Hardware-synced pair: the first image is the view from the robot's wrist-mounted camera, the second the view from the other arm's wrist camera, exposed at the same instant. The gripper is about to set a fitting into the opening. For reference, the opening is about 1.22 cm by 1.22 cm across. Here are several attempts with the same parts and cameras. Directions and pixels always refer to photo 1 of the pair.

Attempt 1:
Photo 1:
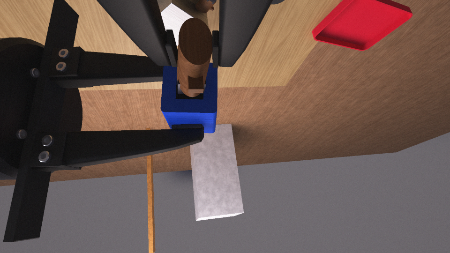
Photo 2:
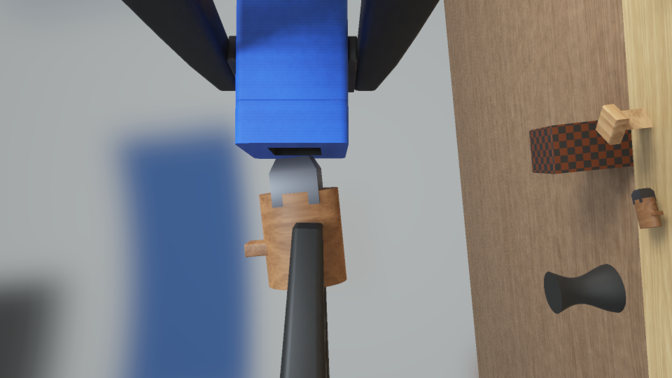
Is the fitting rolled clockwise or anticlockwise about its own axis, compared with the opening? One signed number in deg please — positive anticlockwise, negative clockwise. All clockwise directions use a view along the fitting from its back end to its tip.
+5

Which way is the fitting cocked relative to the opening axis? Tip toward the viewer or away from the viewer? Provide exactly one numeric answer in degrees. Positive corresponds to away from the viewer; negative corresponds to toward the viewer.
-4

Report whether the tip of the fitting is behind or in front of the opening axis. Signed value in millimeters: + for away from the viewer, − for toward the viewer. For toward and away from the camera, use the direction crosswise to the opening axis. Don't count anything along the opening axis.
-0.3

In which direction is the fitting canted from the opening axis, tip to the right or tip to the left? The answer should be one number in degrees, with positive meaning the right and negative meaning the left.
-8

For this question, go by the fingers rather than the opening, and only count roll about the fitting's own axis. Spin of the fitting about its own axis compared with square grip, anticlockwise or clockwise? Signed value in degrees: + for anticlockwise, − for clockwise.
+5
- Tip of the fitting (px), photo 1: [189, 85]
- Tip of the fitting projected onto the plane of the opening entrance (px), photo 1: [189, 87]

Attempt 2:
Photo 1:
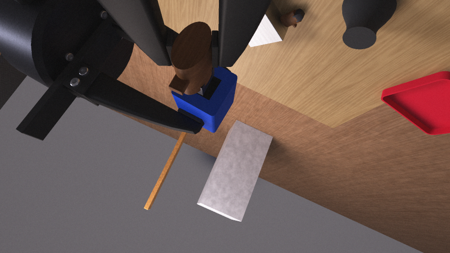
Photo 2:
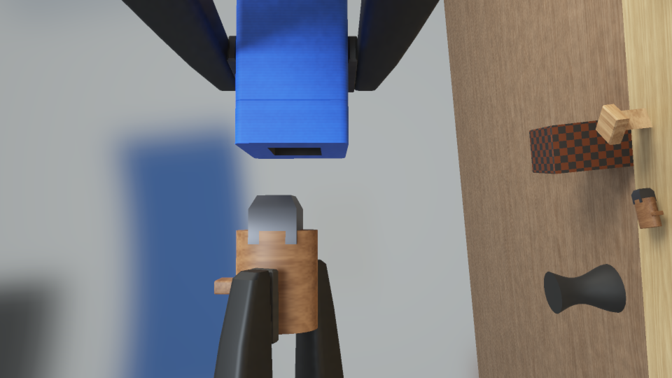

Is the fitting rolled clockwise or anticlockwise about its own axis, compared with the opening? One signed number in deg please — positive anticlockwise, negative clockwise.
+4

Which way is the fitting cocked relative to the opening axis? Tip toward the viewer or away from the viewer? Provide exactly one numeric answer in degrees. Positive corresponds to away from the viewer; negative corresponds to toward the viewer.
0

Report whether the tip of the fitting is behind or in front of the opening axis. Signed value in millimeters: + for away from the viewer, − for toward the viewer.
-3.4

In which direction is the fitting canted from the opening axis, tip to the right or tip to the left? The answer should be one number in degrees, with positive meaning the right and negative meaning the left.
0

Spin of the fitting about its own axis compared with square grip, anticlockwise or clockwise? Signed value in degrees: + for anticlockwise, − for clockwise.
-26
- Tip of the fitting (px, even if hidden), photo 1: [197, 82]
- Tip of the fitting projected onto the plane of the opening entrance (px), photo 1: [199, 91]

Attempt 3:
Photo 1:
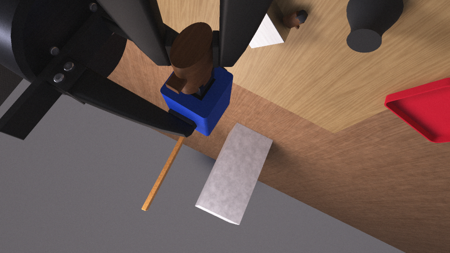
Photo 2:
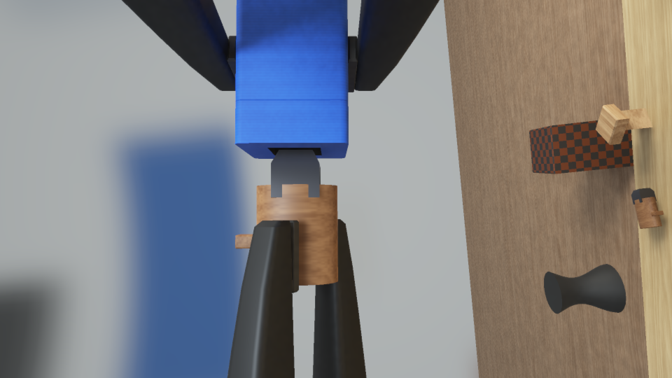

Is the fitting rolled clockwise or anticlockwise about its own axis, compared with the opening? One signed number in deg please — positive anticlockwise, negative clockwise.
0

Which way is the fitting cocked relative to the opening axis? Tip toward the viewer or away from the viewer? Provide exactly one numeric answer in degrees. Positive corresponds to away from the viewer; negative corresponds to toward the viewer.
0

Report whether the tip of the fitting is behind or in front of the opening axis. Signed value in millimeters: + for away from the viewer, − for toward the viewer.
+0.2

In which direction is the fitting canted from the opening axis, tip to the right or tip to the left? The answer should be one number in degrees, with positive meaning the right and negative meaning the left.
0

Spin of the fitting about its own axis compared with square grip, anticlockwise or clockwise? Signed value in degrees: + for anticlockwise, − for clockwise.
-31
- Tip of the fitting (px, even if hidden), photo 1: [197, 82]
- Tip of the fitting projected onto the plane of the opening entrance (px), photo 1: [197, 82]
